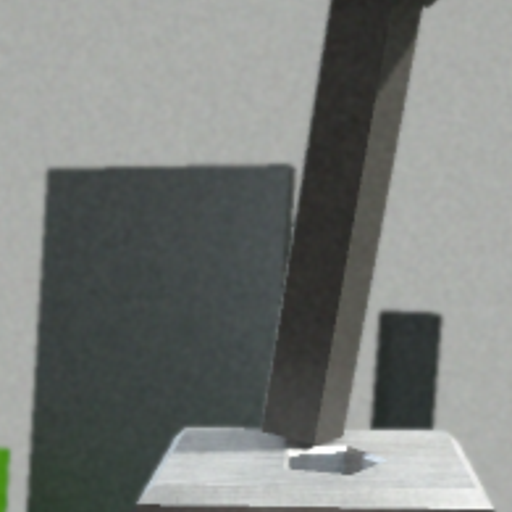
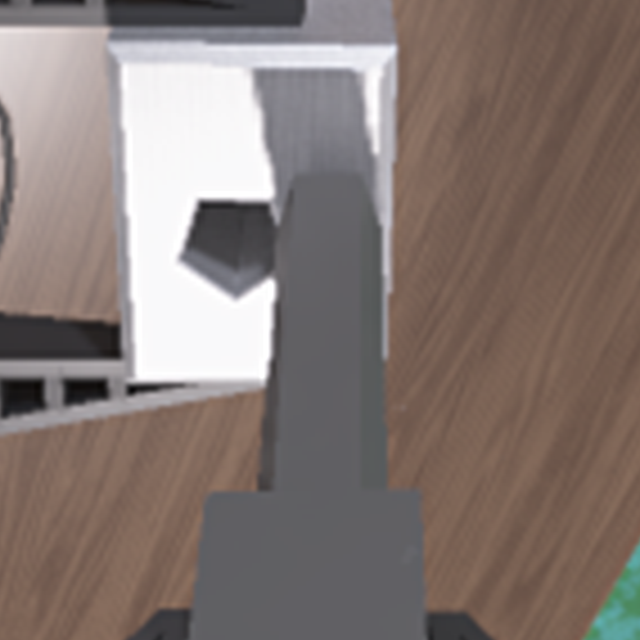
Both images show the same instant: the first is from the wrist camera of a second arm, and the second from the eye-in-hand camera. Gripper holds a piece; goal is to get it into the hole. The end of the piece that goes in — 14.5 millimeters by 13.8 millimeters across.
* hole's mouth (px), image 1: (330, 459)
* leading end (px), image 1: (298, 430)
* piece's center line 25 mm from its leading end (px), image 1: (324, 280)
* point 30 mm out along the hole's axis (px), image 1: (334, 261)
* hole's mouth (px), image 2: (234, 245)
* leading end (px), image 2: (329, 214)
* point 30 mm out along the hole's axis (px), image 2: (223, 343)
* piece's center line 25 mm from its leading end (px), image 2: (326, 319)
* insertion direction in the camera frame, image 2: [-0.02, -0.52, 0.85]
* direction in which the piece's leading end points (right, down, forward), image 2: [0.00, -0.65, 0.76]
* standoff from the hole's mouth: 1.3 mm
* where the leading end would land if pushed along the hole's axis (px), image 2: (329, 210)
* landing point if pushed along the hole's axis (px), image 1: (298, 437)
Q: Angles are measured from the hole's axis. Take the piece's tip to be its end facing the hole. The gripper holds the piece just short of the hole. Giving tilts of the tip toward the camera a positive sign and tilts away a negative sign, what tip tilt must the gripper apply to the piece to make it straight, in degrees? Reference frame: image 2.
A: -9°
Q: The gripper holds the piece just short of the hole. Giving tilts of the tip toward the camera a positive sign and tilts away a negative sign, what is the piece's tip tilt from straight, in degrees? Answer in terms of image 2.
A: +9°
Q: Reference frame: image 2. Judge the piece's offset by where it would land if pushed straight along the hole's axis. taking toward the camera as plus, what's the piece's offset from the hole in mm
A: +6.0 mm
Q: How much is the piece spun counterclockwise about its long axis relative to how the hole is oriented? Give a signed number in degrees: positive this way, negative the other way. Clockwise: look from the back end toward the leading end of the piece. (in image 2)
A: 3
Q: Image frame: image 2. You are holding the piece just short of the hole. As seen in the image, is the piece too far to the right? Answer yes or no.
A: Yes
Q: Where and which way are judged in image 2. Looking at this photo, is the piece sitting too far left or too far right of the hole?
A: It's sitting too far right.
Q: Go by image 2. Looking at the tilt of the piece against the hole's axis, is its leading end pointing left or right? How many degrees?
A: right, 1°
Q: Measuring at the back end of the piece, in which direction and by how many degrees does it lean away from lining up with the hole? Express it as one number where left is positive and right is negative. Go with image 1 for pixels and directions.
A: -9°
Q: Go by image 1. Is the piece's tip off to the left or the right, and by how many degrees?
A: The left, 9°
